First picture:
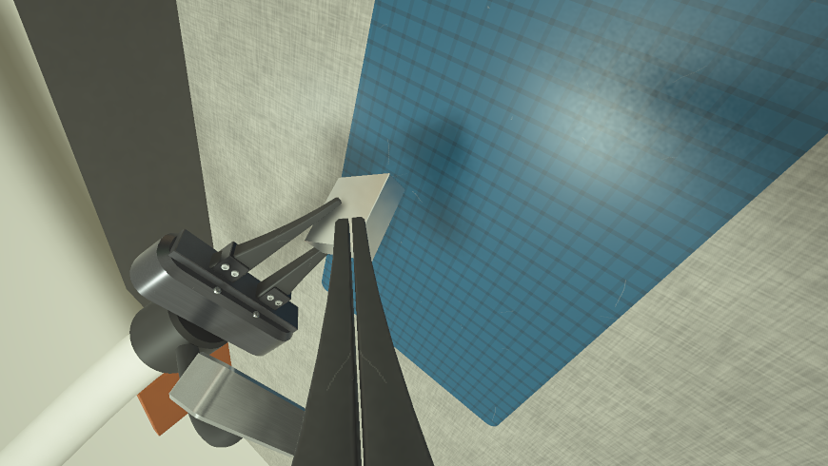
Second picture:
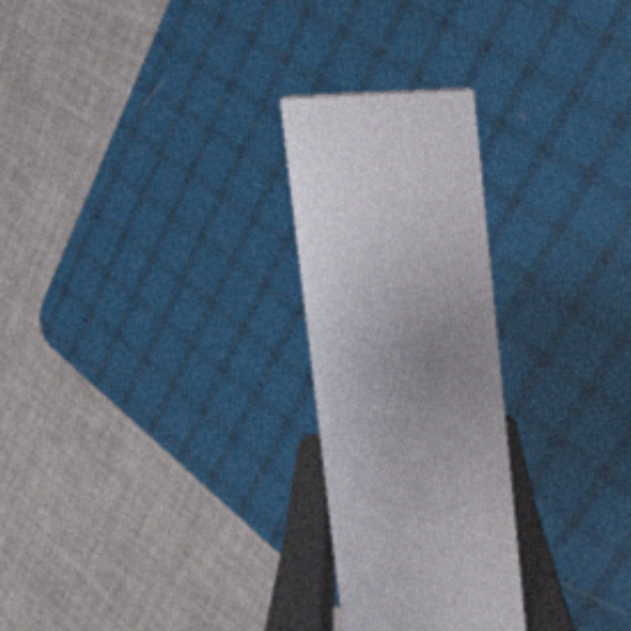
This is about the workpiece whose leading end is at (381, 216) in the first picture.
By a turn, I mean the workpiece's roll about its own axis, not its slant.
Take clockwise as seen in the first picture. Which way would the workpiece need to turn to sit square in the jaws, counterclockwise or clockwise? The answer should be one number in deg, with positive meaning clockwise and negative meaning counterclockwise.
7

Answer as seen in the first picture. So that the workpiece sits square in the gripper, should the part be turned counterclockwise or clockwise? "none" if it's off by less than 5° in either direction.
Clockwise

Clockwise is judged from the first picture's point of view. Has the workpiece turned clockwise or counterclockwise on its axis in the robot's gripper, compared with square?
Counterclockwise
